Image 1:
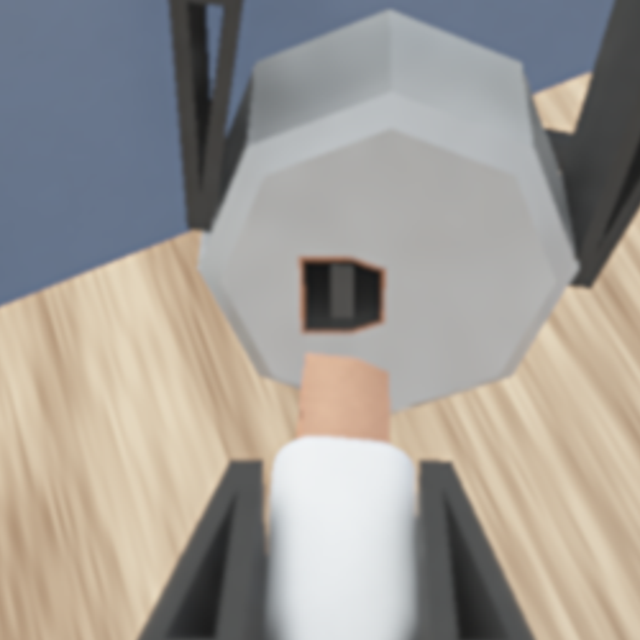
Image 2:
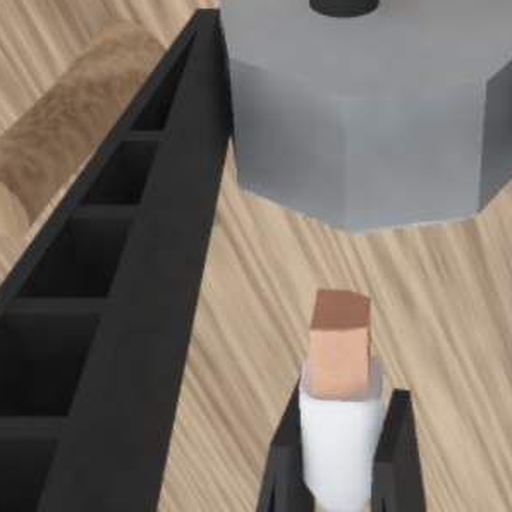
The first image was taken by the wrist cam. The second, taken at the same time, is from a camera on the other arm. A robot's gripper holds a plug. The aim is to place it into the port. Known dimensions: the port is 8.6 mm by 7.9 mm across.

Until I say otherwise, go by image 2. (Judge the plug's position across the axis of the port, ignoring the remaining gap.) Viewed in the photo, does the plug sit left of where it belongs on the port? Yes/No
Yes

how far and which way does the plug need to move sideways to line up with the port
1.0 mm right

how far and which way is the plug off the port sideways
1.0 mm left

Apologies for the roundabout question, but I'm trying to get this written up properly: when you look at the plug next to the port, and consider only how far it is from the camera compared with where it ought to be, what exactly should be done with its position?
Move it farther from the camera

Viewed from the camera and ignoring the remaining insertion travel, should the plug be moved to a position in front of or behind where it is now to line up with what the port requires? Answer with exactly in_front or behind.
behind
